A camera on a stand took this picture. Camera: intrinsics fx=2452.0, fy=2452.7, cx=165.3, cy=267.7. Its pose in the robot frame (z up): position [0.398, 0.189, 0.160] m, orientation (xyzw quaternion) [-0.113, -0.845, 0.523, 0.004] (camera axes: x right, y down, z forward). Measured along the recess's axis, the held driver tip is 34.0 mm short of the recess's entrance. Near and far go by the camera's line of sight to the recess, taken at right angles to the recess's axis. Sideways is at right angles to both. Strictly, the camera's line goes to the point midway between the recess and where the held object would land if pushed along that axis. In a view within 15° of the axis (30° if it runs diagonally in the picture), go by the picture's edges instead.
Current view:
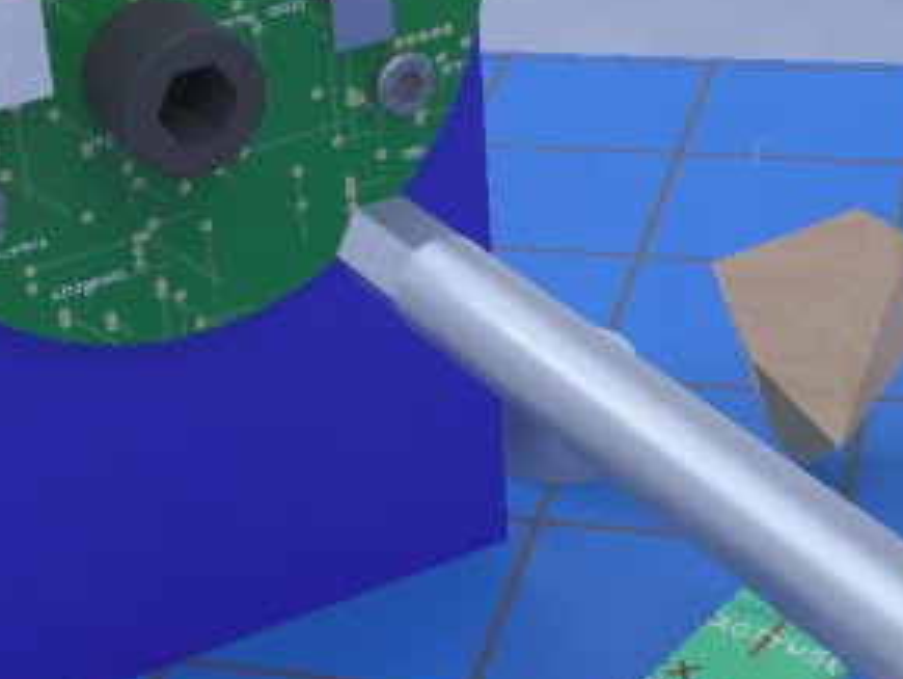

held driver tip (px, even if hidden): (378, 238)
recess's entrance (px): (198, 105)
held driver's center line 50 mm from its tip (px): (761, 519)
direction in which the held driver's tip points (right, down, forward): [-0.42, -0.37, 0.83]
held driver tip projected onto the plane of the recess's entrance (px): (198, 106)
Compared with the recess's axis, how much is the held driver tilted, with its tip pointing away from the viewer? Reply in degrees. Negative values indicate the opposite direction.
0
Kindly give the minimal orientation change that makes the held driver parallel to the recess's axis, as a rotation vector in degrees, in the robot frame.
[0, 0, 0]
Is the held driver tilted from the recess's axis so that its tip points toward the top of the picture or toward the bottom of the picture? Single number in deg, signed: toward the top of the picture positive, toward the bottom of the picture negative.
0
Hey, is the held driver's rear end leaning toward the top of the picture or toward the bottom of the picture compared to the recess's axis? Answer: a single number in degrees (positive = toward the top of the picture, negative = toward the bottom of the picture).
0
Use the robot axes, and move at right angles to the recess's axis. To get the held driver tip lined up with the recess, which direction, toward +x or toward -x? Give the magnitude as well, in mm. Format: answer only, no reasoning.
0 mm
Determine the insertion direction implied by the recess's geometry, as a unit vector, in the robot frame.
[0.24, -0.97, 0.00]
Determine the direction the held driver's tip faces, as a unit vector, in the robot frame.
[0.24, -0.97, 0.00]
